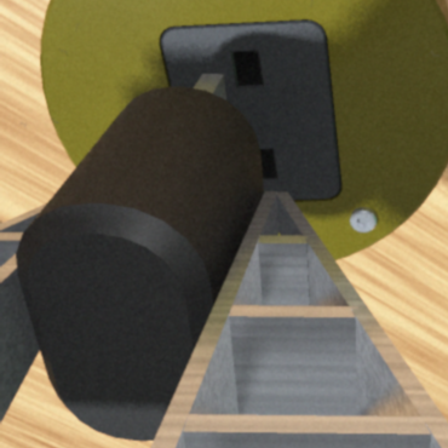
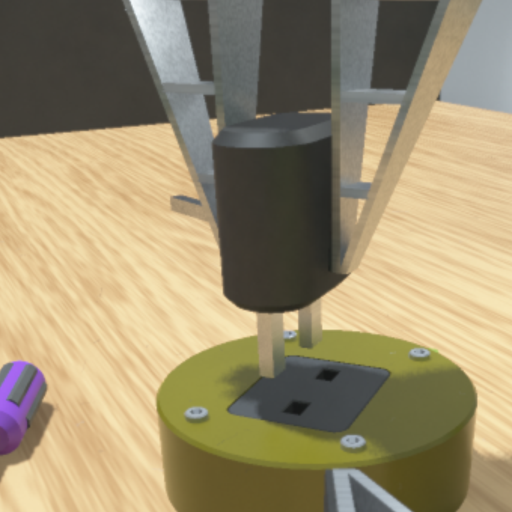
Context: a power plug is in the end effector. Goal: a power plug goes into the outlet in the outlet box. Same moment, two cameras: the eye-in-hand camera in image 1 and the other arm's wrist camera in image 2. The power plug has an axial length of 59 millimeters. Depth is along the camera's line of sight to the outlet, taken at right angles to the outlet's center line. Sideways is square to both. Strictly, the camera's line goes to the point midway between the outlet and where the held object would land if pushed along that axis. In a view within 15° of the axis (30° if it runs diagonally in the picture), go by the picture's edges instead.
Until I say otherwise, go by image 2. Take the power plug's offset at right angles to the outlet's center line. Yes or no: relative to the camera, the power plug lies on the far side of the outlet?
Yes
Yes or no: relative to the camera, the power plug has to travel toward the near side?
Yes
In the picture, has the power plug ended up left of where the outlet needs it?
Yes
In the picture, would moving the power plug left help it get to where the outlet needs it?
No
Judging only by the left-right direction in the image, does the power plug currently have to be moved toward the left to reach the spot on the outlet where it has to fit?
No
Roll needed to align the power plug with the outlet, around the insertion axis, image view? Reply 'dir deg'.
ccw 4
